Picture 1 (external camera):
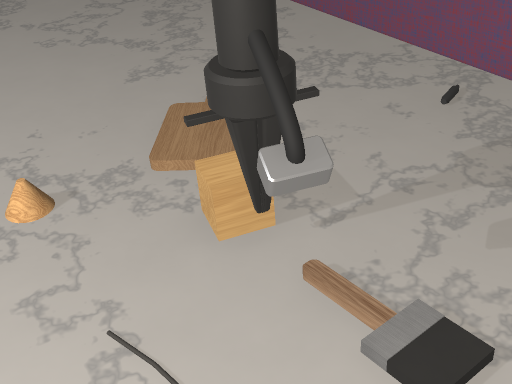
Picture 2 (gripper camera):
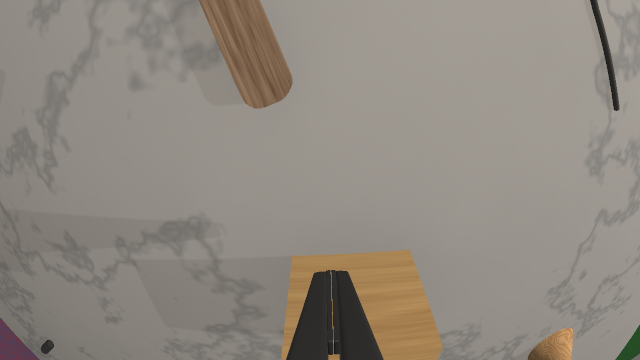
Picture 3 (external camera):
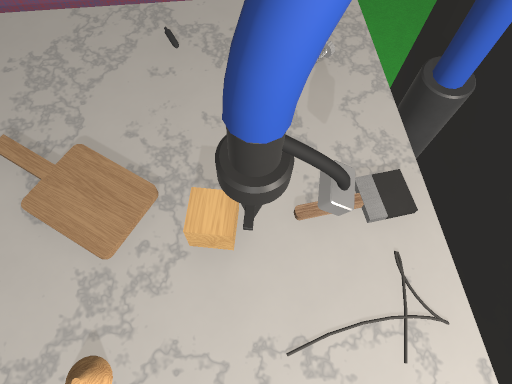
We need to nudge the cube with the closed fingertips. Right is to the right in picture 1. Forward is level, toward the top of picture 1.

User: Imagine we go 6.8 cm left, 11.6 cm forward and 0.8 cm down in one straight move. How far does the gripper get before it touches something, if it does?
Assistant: About 1.3 cm
